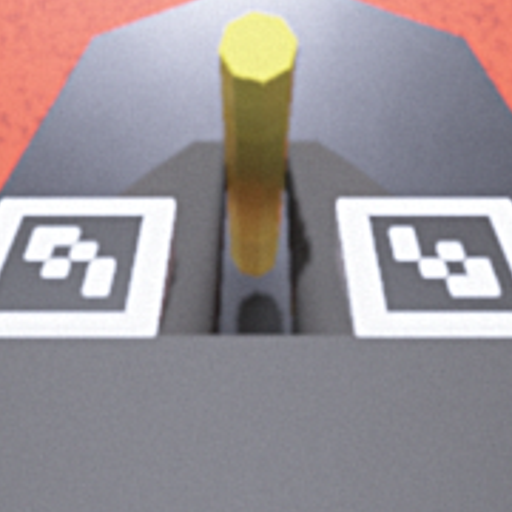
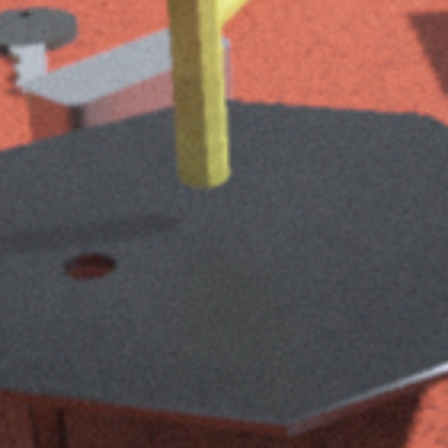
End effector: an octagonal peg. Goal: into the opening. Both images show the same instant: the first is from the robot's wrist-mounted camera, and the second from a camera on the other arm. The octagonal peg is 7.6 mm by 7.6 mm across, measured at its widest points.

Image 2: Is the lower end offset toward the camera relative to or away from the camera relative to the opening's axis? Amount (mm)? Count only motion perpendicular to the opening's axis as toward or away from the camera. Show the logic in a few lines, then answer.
Lower end at (203, 177), opening at (89, 266)
Gap along the axis ≈ 7.2 mm
Pushed straight in, it lands at (206, 217)
Its miss has a component of 39.3 px away from the camera
Scale that way ≈ 2.86 px/mm
Offset = 39.3 / 2.86 = 13.7 mm
So: Away, 13.7 mm
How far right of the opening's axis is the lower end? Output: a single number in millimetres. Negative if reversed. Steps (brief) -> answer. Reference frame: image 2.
Lower end at (203, 177), opening at (89, 266)
Gap along the axis ≈ 7.2 mm
Pushed straight in, it lands at (206, 217)
Its miss has a component of 120.1 px right
Scale that way ≈ 6.24 px/mm
Offset = 120.1 / 6.24 = 19.2 mm
So: +19.2
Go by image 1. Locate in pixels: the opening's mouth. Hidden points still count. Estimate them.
(335, 395)
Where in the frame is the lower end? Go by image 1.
(254, 252)
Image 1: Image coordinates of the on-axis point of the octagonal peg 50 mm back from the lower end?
(256, 138)
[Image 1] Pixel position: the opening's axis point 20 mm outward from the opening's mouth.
(347, 374)
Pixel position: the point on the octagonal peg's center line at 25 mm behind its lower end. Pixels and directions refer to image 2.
(194, 28)
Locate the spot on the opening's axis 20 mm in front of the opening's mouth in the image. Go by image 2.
(76, 148)
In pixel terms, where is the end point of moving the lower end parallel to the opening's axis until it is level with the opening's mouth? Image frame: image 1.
(254, 263)
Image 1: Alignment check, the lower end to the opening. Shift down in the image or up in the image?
Down
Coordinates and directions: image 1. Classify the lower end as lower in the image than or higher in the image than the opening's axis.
Higher
